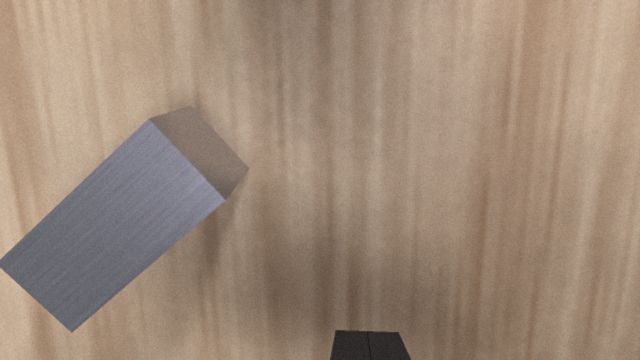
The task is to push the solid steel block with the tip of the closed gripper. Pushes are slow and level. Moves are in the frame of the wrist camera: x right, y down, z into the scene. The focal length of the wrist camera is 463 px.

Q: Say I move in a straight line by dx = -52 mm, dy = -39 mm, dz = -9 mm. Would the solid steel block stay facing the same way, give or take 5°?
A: No
